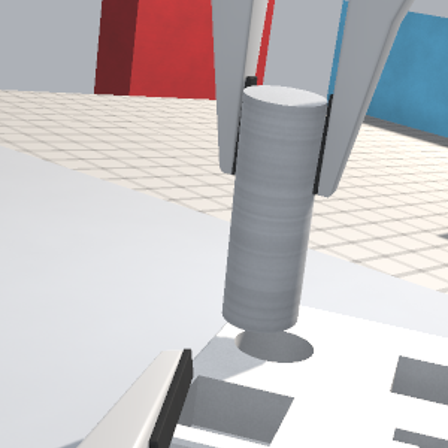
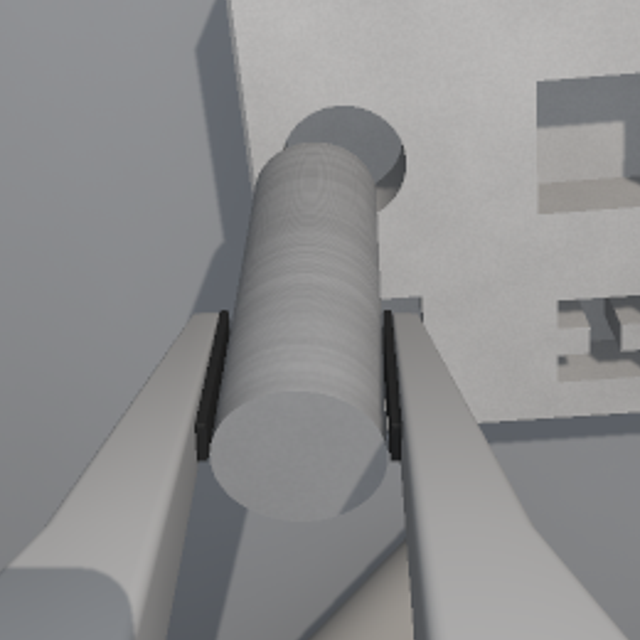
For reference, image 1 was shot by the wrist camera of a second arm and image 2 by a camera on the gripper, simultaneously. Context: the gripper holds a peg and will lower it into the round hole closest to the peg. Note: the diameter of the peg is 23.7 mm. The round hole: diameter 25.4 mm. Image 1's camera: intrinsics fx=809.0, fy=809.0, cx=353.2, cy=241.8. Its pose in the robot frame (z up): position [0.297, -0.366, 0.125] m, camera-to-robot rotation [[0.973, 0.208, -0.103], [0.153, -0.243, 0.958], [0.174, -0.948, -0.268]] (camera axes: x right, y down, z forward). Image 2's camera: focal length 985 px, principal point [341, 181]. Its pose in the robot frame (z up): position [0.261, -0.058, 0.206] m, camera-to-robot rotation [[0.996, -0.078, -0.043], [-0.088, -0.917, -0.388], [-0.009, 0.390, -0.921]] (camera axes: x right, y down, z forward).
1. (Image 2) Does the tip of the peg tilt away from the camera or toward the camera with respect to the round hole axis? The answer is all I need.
toward

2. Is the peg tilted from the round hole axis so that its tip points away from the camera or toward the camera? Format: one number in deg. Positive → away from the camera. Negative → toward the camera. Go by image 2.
-6

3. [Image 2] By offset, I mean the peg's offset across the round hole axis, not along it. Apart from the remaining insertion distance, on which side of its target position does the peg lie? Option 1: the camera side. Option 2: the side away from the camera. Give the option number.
2

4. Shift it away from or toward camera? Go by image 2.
Toward

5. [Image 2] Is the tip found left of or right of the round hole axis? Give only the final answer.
left

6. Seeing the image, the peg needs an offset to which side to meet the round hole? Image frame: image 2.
The right
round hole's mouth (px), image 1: [274, 345]
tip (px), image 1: [260, 314]
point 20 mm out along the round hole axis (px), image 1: [284, 286]
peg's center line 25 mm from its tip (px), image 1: [268, 240]
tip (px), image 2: [315, 196]
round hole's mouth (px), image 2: [343, 165]
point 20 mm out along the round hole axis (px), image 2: [342, 205]
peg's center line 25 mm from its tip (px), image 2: [310, 269]
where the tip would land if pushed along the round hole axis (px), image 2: [317, 176]
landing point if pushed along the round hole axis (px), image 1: [255, 343]

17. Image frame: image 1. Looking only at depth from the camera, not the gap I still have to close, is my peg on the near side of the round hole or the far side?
It's on the near side.

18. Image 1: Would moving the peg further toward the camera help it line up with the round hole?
No
